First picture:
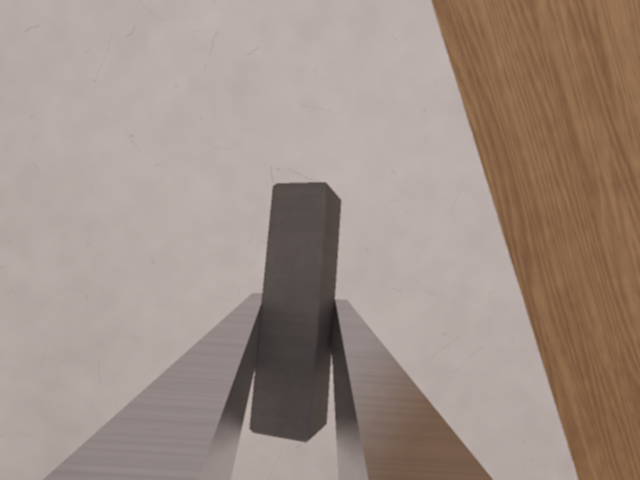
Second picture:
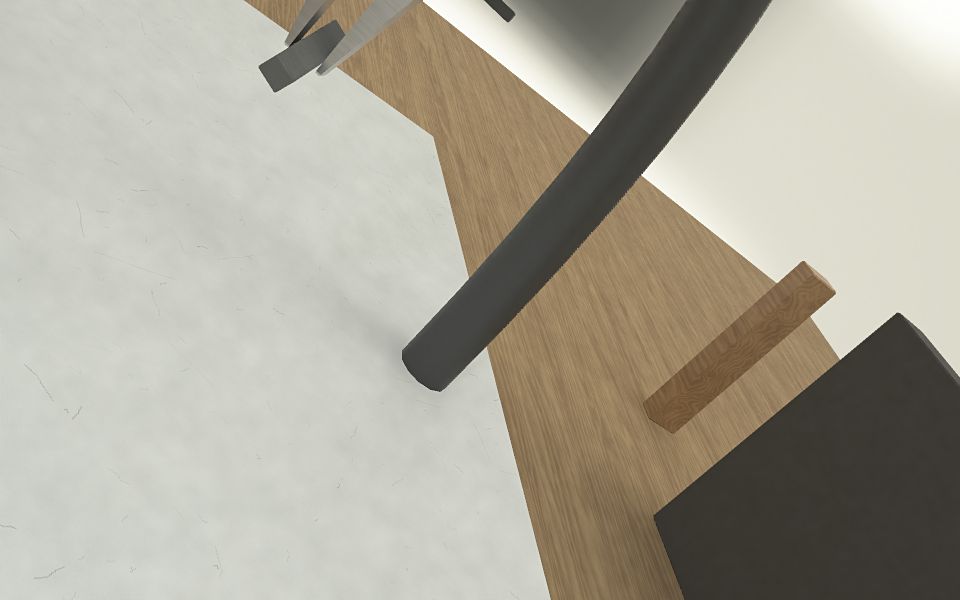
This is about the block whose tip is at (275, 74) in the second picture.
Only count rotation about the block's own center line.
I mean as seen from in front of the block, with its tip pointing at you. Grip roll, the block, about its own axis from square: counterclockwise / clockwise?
clockwise
